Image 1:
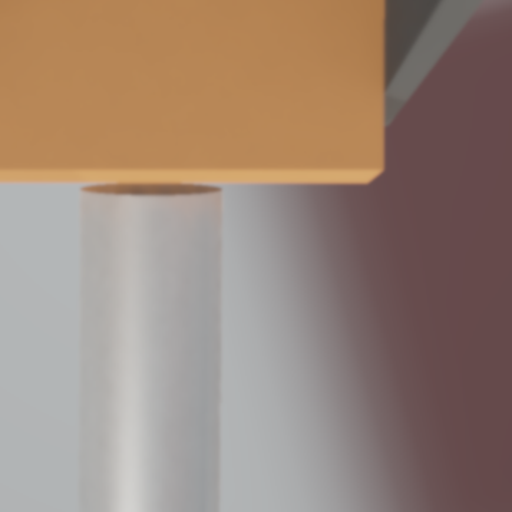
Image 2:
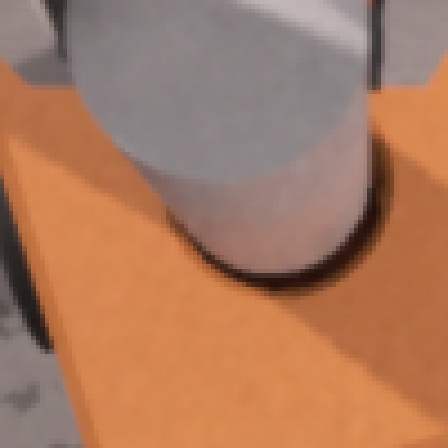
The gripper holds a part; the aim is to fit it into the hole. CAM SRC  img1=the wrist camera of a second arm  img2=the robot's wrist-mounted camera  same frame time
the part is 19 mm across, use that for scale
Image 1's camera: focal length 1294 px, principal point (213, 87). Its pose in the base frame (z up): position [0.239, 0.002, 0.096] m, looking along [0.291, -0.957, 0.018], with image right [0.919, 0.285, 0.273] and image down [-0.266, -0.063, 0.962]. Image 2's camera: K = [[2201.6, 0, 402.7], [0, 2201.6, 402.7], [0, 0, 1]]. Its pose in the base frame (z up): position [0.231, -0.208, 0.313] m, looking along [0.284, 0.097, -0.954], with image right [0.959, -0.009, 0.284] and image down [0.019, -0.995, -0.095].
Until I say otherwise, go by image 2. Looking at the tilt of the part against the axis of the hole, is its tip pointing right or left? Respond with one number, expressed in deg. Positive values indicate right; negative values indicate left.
0
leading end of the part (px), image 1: (151, 188)
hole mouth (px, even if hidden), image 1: (155, 167)
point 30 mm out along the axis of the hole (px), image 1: (155, 391)
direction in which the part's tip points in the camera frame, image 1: [0.01, -1.00, -0.01]
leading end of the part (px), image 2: (270, 175)
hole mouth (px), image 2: (278, 183)
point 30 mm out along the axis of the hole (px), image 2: (266, 140)
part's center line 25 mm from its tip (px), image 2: (257, 139)
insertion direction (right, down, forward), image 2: [-0.02, 0.02, 1.00]
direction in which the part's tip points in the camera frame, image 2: [-0.02, 0.02, 1.00]
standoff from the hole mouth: 3 mm
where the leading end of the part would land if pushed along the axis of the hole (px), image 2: (271, 178)
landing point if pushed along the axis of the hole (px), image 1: (151, 167)
